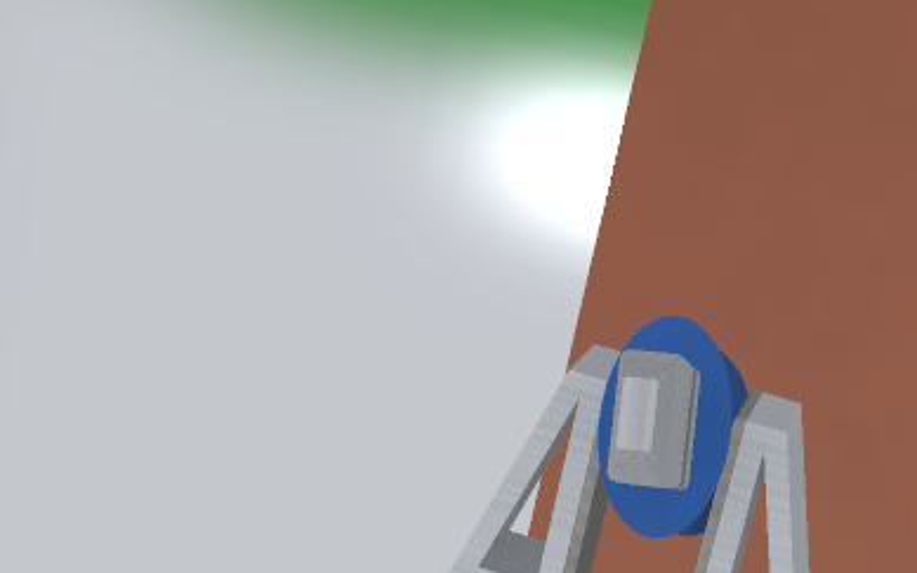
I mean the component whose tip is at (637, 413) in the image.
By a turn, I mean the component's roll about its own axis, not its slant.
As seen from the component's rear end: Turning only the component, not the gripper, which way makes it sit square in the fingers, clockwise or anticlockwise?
Anticlockwise

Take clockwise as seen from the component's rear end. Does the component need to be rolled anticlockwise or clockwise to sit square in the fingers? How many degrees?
Anticlockwise, 10°

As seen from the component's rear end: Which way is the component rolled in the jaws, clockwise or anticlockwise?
Clockwise

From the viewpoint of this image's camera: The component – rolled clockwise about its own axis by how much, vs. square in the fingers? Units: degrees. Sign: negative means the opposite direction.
-10
